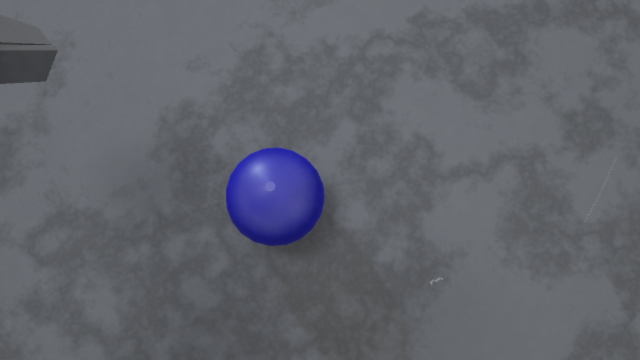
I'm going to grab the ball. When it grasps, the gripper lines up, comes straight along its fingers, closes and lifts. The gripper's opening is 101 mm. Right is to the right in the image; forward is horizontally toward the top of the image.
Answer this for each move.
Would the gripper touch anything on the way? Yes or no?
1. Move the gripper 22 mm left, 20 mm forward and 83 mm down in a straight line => Yes
